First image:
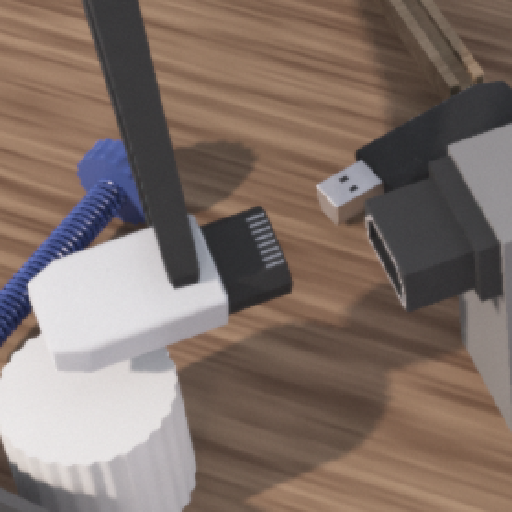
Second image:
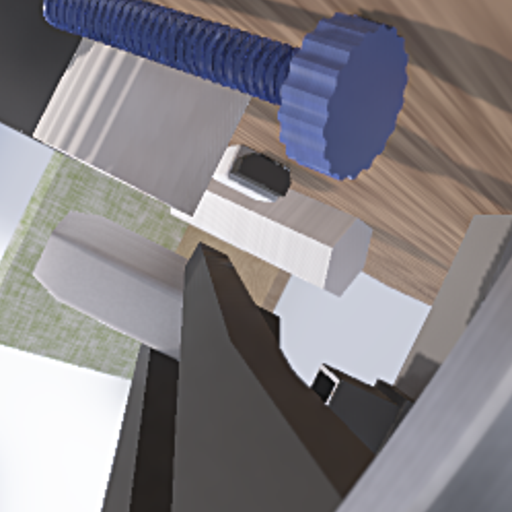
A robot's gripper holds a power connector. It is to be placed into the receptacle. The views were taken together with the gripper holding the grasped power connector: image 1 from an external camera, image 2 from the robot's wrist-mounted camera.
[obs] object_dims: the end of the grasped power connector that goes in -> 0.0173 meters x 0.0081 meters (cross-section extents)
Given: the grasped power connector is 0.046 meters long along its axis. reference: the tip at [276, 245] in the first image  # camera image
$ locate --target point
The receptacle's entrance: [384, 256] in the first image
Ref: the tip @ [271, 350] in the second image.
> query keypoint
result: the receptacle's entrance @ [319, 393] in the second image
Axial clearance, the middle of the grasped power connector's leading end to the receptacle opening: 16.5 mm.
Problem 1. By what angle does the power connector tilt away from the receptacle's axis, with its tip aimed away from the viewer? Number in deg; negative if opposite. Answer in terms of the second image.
0
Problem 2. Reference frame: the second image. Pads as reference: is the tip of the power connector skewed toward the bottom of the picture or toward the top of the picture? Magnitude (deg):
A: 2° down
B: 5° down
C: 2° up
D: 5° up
C
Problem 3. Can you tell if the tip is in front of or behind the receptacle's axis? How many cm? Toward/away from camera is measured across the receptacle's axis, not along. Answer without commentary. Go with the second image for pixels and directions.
1.59 cm in front
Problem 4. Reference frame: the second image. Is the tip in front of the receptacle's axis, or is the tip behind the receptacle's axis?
In front
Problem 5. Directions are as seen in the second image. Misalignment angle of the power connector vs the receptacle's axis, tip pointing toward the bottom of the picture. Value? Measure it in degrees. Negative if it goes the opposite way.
0
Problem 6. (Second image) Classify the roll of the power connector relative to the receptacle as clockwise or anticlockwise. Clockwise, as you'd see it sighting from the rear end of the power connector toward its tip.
Clockwise
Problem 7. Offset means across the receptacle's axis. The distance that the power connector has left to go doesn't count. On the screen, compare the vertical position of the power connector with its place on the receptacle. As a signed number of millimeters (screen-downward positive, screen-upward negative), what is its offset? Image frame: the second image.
-3.5 mm
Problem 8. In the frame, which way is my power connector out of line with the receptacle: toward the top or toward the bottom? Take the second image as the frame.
top
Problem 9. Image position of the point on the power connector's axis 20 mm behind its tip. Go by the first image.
[176, 280]
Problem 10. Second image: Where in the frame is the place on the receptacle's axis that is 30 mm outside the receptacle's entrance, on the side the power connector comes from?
[192, 332]
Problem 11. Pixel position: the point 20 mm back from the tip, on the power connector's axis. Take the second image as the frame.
[177, 304]
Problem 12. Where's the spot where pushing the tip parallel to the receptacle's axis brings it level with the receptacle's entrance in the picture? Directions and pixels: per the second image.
[345, 386]
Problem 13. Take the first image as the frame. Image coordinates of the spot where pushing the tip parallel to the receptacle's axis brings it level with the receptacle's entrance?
[357, 217]
